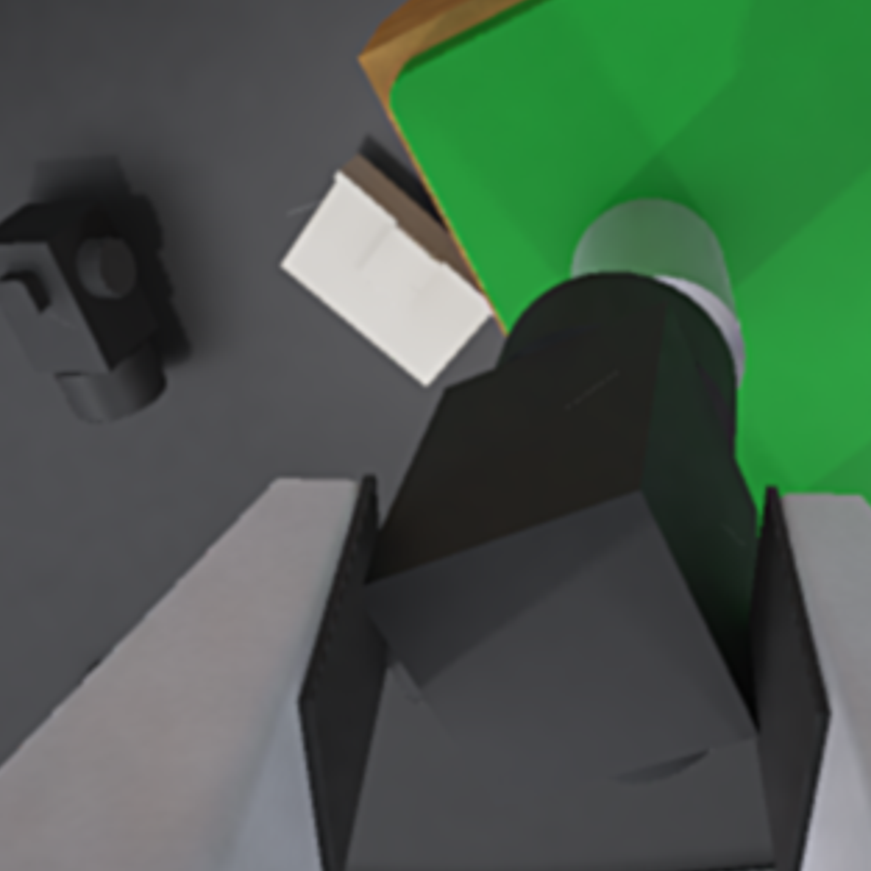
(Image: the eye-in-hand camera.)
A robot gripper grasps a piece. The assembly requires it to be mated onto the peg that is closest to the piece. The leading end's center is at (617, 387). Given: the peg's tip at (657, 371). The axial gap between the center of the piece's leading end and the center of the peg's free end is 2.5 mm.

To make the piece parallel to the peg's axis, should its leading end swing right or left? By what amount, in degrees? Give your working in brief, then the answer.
Leading end at (617, 387)
30 mm back along its center line: (583, 554)
If it were straight, that would be at (624, 557)
The difference has a component of 40.4 px left
At about 12.95 px/mm, that's 40.4 / 12.95 = 3.1 mm
Its tail end leans asin(3.1 / 30) = 6° that way, so its leading end points right
Answer: Left, 6°
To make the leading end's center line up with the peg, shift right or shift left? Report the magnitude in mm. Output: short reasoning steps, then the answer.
Leading end at (617, 387), peg at (657, 371)
Gap along the axis ≈ 2.5 mm
Pushed straight on, it lands at (616, 376)
Its miss has a component of 41.0 px left
Scale that way ≈ 10.22 px/mm
Offset = 41.0 / 10.22 = 4.0 mm
Answer: Right, 4.0 mm
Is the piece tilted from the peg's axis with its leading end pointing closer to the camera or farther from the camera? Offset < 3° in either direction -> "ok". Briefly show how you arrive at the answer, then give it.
Leading end at (617, 387)
30 mm back along its center line: (583, 554)
If it were straight, that would be at (624, 557)
The difference has a component of 4.0 px closer to the camera
At about 10.92 px/mm, that's 4.0 / 10.92 = 0.4 mm
Its tail end leans asin(0.4 / 30) = 1° that way, so its leading end points farther from the camera
Answer: ok
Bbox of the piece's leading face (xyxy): [499, 269, 737, 492]
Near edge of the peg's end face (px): (653, 305)
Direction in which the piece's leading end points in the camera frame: [0.09, -0.60, 0.80]
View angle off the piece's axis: 26°
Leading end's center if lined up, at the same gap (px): (658, 382)
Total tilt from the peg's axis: 6°
